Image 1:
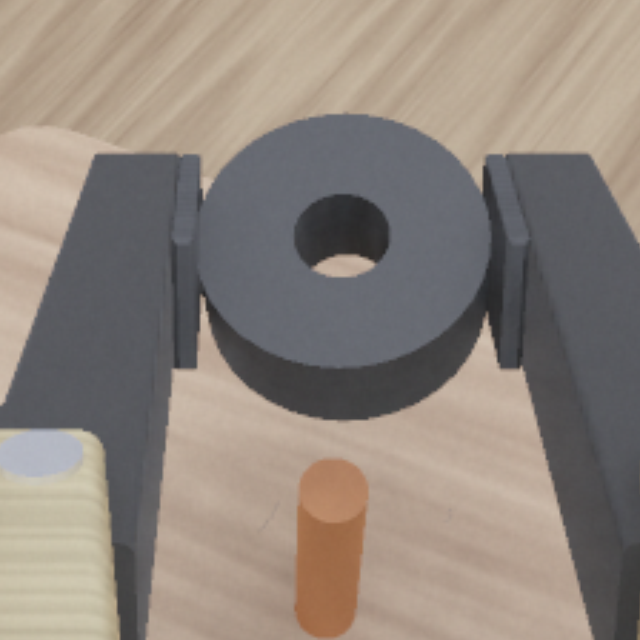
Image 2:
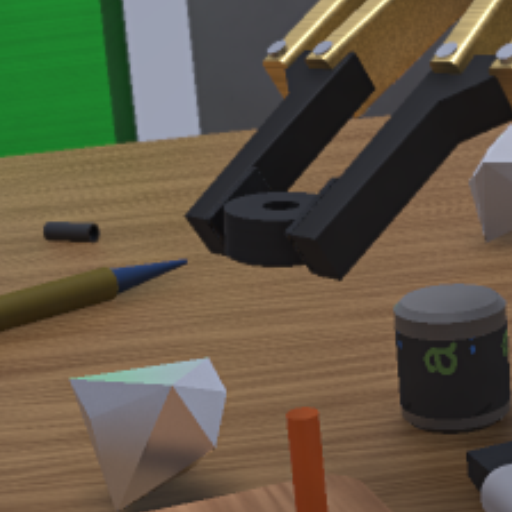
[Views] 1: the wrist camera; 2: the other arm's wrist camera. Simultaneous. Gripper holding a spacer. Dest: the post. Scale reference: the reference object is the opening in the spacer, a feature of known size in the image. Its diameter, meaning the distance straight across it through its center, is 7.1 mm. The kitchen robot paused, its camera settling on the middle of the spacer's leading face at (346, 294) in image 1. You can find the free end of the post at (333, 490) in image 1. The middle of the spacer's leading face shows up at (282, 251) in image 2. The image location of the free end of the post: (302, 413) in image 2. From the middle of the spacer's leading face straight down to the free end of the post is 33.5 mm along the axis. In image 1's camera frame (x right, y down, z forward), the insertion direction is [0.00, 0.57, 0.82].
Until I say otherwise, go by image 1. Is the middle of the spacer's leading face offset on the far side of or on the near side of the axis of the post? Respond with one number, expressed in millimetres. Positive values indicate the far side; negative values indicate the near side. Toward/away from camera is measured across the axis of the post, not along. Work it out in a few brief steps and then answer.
Image 1: lower end at (346, 294), post at (333, 490)
Image 2: lower end at (282, 251), post at (302, 413)
Let g be the gap along the axis, d the offset away from image 1's camera, and s the offset to the right in image 1
s ≈ 0.0 mm
In image 1 it looks 14.9 mm out along the axis: 0.42 g + 0.91 d = 14.9
In image 2 it looks 30.9 mm out along the axis: 0.93 g - 0.21 d + 0.3 s = 30.9
Solving: g = 33.4 mm, d = 0.9 mm
Answer: +0.9

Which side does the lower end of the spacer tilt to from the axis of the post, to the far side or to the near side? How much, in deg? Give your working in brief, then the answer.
If it were straight, the spacer would be seen about 31° from end-on
It's seen about 29° from end-on
Its top leans 31 - 29 = 2° to the near side, so its lower end points to the far side
Answer: 2 degrees to the far side

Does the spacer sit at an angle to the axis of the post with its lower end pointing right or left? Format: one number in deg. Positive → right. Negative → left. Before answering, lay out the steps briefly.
Lower end at (346, 294)
10 mm back along its center line: (341, 227)
If it were straight, that would be at (350, 223)
The difference has a component of 9.4 px left
At about 13.79 px/mm, that's 9.4 / 13.79 = 0.7 mm
Its top leans asin(0.7 / 10) = 4° that way, so its lower end points right
Answer: +4
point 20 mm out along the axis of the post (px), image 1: (340, 387)
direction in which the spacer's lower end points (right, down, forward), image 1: [0.07, 0.55, 0.84]
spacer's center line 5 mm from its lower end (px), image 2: (281, 225)
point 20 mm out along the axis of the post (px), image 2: (292, 317)
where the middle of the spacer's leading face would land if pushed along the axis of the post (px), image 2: (298, 414)
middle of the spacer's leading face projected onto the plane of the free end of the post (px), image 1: (333, 480)

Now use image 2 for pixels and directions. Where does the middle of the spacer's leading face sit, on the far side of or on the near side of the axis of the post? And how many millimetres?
0.6 mm to the near side

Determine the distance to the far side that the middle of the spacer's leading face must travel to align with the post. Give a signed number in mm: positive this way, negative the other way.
+0.6

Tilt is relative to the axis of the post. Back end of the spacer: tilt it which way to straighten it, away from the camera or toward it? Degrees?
Away from the camera, 2°
